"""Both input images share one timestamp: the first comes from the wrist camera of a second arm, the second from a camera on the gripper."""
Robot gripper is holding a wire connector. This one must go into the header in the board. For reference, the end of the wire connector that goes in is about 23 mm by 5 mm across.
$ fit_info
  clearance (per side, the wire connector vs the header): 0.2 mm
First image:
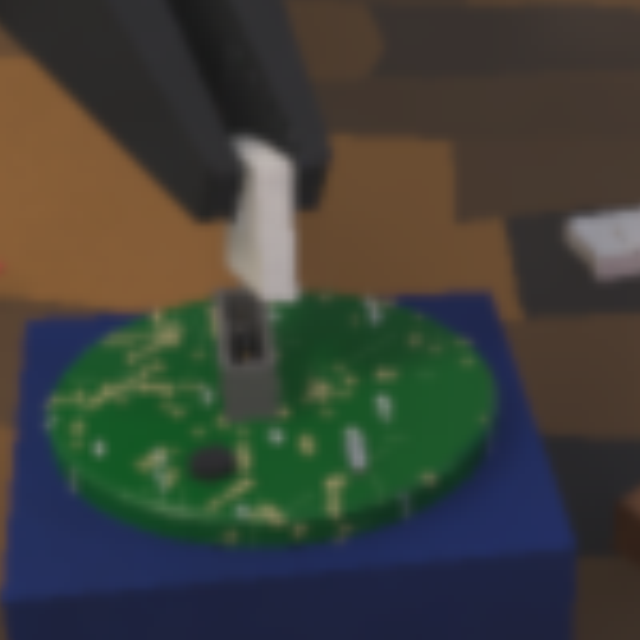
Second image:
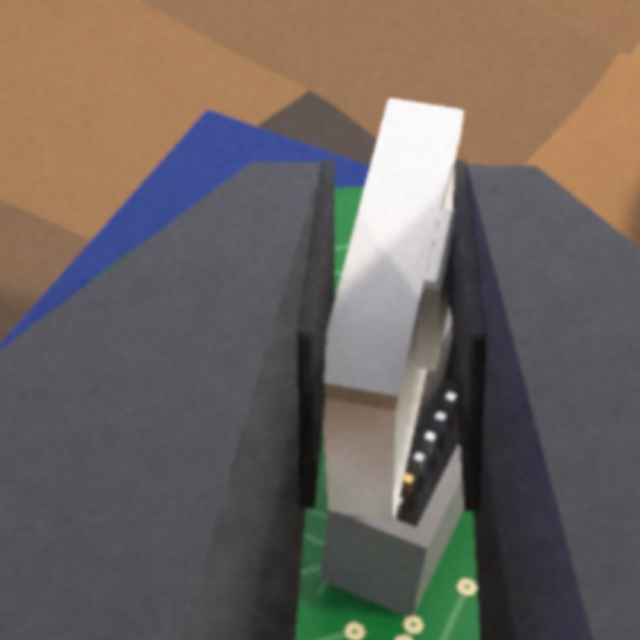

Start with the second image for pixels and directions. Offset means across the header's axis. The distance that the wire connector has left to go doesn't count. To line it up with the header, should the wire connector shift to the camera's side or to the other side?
the other side
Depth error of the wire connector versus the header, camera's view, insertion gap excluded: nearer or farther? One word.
nearer
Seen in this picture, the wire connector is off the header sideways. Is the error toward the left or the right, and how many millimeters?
Toward the left, 4 mm
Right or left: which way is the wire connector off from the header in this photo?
It's off to the left.
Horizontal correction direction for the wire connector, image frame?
right
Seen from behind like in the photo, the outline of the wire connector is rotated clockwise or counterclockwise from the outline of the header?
counterclockwise
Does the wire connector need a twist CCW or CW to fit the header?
It needs a 12° twist CW.
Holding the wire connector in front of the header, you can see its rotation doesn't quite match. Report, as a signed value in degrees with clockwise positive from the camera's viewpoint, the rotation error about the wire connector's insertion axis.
-12 degrees
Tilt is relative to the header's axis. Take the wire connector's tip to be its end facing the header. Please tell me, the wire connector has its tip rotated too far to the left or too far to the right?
Too far to the right.
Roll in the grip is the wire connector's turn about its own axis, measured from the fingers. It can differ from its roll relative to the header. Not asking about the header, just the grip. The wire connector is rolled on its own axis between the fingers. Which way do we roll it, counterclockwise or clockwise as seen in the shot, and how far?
Counterclockwise, 11°
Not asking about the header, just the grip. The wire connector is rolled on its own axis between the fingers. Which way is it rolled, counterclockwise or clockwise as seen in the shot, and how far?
Clockwise, 11°
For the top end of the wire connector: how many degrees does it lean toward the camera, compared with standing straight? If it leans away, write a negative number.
+13°
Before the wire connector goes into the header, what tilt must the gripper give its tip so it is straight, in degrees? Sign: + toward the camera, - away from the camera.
+13°
